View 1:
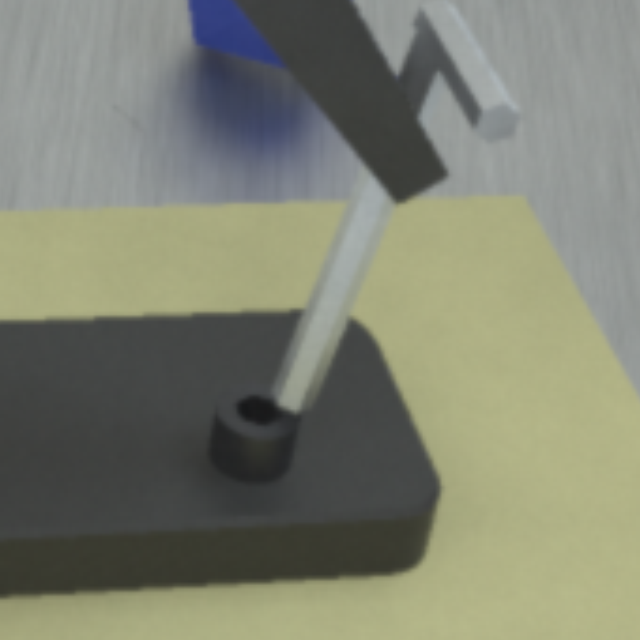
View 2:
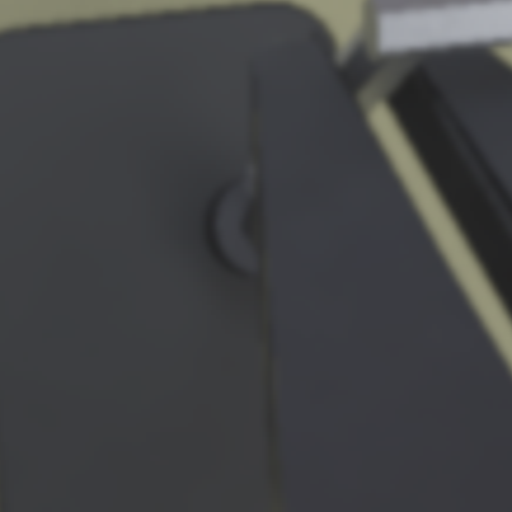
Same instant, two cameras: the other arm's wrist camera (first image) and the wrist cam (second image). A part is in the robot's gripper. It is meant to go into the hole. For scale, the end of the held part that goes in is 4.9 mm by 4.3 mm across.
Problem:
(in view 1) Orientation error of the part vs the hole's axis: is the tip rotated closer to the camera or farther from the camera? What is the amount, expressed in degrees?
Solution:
4° closer

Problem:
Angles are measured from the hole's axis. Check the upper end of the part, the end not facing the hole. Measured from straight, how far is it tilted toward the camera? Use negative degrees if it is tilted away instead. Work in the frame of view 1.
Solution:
-4°

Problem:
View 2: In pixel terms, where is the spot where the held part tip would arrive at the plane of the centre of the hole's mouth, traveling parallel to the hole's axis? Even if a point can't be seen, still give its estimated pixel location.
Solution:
[266, 185]

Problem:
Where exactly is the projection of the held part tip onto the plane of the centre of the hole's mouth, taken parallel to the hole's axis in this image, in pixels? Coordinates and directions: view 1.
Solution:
[289, 410]

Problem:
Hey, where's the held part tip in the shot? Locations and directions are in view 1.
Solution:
[291, 401]

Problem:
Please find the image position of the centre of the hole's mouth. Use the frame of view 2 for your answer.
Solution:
[268, 224]

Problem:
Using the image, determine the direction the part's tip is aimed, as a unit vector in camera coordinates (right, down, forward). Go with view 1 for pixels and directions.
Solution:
[-0.24, 0.82, 0.52]

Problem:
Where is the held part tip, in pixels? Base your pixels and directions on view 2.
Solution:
[269, 184]

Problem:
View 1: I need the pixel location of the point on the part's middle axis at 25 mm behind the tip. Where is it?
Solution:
[362, 226]

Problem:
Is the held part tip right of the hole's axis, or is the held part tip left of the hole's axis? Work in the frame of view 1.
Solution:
Right

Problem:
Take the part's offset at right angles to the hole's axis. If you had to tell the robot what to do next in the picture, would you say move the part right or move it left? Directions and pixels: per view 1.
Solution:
I'd say move it left.

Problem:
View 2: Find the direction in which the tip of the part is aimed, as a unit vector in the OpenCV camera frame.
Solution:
[-0.03, 0.23, 0.97]

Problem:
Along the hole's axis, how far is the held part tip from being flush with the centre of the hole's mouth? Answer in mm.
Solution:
1.4 mm

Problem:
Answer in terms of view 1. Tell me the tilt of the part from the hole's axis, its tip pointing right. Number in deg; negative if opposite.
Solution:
-9

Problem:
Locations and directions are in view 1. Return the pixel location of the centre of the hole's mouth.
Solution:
[258, 410]

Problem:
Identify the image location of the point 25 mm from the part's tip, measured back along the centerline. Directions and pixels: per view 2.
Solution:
[326, 117]

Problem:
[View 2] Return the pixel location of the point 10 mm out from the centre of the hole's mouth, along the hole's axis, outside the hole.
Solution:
[293, 221]

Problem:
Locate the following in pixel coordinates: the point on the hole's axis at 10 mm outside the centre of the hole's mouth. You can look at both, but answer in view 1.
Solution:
[270, 342]

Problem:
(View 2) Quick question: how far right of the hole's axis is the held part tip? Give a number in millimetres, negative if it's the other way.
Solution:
-0.2
